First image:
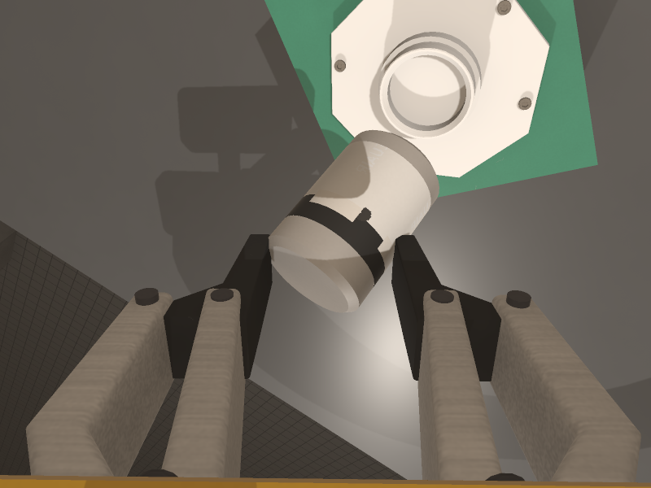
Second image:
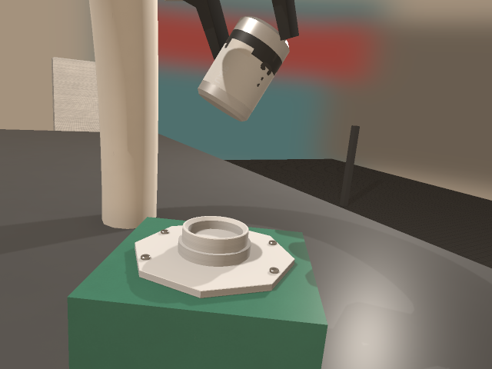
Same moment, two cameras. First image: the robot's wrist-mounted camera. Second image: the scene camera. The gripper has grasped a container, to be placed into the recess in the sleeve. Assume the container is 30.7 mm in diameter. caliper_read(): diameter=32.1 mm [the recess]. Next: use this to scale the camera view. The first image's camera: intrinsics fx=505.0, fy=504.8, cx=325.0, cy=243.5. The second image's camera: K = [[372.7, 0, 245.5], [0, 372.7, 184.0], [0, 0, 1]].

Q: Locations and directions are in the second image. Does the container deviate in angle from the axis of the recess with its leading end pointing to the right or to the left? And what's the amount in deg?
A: Left, 28 degrees
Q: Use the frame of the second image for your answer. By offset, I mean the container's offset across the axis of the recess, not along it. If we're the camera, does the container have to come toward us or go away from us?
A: away from us
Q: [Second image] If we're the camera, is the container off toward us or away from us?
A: toward us
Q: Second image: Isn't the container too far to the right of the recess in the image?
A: No
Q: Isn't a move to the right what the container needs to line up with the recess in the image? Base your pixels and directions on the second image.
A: Yes
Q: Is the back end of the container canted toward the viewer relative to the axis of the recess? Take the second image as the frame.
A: No
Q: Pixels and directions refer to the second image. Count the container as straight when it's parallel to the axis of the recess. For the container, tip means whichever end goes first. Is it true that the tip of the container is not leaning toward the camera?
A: No
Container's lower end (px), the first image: [396, 166]
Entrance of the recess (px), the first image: [425, 96]
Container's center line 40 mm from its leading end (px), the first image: [320, 264]
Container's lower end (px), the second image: [220, 108]
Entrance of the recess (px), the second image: [216, 226]
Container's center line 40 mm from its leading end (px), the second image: [260, 42]
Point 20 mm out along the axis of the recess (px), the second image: [218, 193]
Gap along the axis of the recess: 68 mm
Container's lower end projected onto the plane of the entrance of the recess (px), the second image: [212, 228]
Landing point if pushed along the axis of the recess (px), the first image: [426, 85]
